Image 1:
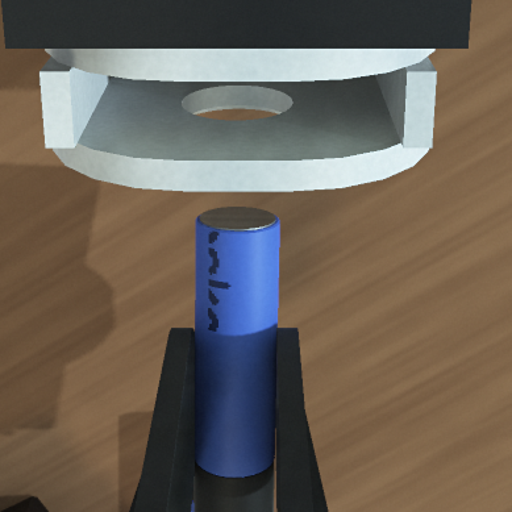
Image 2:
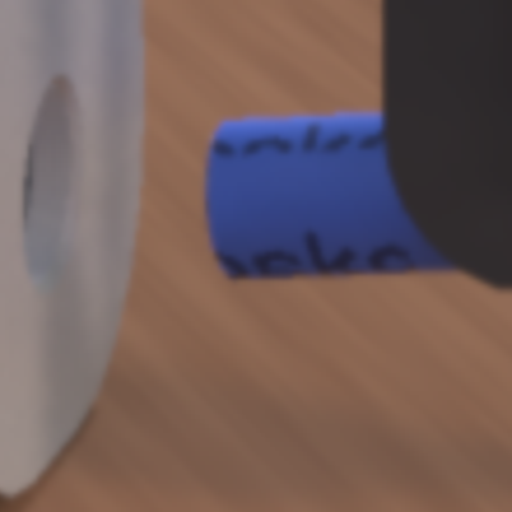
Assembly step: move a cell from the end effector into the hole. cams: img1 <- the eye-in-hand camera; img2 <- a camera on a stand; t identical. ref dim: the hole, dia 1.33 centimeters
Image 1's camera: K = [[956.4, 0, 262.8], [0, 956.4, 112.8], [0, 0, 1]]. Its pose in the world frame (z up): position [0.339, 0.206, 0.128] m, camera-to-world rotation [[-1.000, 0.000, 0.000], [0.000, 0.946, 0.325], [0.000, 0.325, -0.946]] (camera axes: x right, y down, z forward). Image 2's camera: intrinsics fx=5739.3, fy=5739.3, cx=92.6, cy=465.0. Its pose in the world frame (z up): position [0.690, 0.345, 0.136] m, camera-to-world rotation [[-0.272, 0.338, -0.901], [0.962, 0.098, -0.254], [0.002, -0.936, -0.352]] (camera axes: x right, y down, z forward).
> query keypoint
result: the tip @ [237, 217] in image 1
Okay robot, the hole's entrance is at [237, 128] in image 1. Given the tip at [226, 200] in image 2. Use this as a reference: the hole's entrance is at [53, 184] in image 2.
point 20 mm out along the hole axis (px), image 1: [238, 276]
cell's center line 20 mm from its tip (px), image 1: [235, 367]
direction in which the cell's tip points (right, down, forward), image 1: [0.02, -0.98, -0.19]
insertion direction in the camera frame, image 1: [0.00, -0.95, -0.33]
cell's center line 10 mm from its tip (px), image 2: [373, 194]
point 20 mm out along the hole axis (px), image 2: [348, 210]
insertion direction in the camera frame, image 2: [-0.96, -0.10, 0.25]
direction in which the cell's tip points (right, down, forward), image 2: [-0.95, 0.03, 0.32]
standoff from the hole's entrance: 11.8 mm
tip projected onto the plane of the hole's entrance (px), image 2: [53, 185]
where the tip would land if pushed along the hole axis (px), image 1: [236, 128]

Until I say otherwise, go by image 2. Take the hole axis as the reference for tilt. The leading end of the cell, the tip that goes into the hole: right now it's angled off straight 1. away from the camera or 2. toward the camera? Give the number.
1

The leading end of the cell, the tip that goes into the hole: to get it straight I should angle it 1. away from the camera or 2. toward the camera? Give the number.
2

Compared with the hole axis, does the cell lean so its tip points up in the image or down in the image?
down

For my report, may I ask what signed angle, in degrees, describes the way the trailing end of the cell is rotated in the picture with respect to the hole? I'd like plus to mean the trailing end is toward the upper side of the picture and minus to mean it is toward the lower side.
+7°
